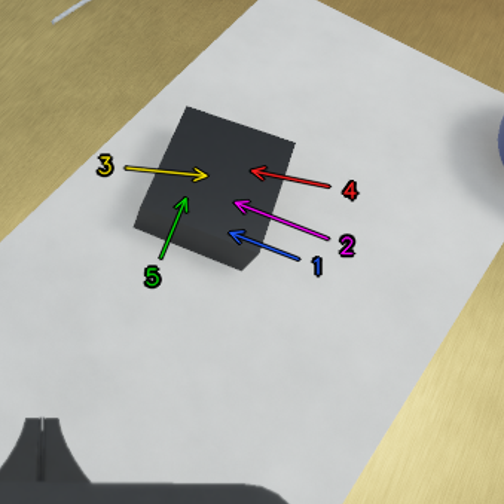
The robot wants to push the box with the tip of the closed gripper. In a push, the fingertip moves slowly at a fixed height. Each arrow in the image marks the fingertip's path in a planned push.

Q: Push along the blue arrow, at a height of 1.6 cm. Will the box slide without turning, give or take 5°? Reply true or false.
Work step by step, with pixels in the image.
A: The push goes from [298, 259] to [230, 232].
In the image, it goes mostly left.
The center of mass is at [213, 185].
The push's line passes below the center of mass.
Pushing left, below the center of mass, turns it clockwise.
Answer: false
